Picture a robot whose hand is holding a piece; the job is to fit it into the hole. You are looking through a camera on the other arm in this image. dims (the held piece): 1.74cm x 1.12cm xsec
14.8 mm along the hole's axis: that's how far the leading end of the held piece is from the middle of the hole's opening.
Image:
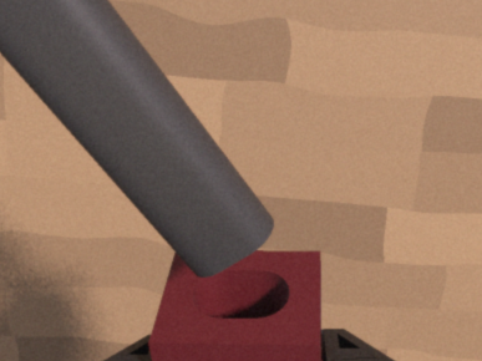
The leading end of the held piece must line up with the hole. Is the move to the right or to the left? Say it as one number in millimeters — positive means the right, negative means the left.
0.7

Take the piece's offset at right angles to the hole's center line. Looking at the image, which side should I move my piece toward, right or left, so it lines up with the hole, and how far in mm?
Right, 0.7 mm

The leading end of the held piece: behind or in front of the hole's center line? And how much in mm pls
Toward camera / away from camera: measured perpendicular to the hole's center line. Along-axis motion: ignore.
In front, 2.4 mm

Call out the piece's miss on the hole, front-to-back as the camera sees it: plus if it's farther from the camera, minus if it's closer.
-2.4 mm

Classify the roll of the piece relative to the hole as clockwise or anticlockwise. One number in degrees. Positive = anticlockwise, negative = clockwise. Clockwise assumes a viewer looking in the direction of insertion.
13

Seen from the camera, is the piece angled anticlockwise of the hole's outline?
Yes

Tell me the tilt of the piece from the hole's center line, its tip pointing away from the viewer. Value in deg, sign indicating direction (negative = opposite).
-5

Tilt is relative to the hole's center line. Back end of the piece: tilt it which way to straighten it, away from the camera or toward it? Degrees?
Toward the camera, 5°

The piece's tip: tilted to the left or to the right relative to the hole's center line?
Right

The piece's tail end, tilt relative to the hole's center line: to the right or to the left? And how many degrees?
Left, 28°

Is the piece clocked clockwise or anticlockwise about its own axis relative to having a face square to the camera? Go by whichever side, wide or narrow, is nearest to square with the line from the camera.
Clockwise

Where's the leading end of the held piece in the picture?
(233, 244)

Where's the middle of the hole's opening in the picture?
(241, 293)

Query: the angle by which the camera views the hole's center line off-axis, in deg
45°

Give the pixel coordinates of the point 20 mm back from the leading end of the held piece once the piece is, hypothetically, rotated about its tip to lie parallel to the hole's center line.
(224, 152)
